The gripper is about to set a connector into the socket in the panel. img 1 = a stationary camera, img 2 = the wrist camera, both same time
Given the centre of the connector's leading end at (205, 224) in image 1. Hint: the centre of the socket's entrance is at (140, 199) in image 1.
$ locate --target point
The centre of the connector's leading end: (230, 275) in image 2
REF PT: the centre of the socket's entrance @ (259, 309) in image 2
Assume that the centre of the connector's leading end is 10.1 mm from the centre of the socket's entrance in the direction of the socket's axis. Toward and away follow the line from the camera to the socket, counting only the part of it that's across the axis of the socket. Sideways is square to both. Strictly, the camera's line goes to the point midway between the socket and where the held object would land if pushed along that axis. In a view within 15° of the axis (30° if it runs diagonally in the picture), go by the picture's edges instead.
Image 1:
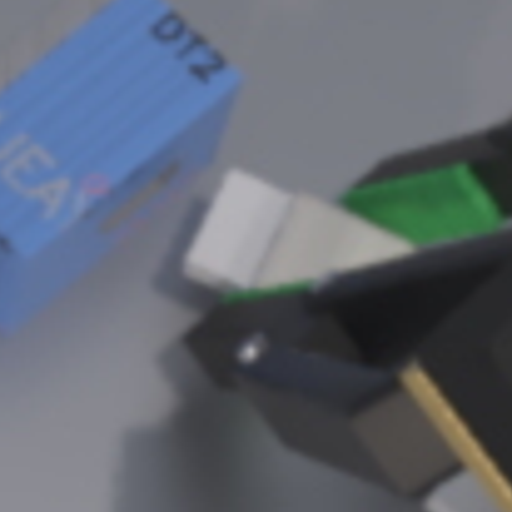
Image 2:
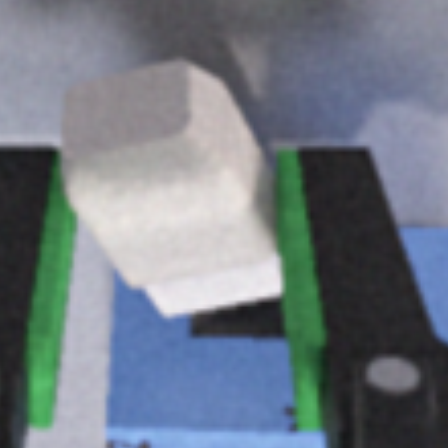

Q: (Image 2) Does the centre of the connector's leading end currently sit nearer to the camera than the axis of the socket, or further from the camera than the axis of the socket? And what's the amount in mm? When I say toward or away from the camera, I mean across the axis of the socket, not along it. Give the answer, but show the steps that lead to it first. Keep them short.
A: Image 2: tip at (230, 275), socket at (259, 309)
Image 1: tip at (205, 224), socket at (140, 199)
Let g be the gap along the axis, d the offset away from image 2's camera, and s the offset to the right in image 2
s ≈ -3.9 mm
In image 2 it looks 3.8 mm out along the axis: 0.54 g + 0.84 d + 0.01 s = 3.8
In image 1 it looks 9.9 mm out along the axis: 0.98 g + 0.19 d - 0.1 s = 9.9
Solving: g = 10.1 mm, d = -1.9 mm
=> Nearer, 1.9 mm

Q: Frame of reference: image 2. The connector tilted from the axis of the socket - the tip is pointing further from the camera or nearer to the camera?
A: Further

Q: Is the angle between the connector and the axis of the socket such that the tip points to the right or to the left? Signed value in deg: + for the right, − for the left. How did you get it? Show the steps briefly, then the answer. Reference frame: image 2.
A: Tip at (230, 275)
30 mm back along its center line: (144, 140)
If it were straight, that would be at (237, 125)
The difference has a component of 91.9 px to the left
At about 8.78 px/mm, that's 91.9 / 8.78 = 10.5 mm
Its tail end leans asin(10.5 / 30) = 20° that way, so its tip points to the right
=> 20

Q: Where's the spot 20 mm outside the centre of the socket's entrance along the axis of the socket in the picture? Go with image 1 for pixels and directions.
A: (231, 288)

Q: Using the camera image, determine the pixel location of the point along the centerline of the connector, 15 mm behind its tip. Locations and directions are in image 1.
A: (293, 265)

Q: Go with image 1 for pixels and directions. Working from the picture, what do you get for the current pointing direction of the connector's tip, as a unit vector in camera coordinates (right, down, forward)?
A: [-0.88, -0.40, 0.25]

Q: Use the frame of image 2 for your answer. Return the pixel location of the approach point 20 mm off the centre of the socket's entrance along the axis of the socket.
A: (265, 219)

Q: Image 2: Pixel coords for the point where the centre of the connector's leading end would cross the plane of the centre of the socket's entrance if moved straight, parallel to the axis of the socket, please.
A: (228, 319)

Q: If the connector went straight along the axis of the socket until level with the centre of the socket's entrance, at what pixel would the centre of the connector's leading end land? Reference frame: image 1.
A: (159, 179)
